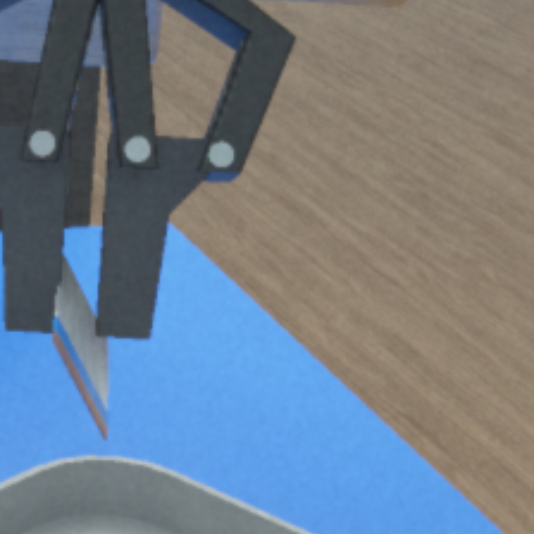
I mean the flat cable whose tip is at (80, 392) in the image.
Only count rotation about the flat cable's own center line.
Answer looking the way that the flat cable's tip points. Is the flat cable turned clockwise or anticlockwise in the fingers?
Clockwise
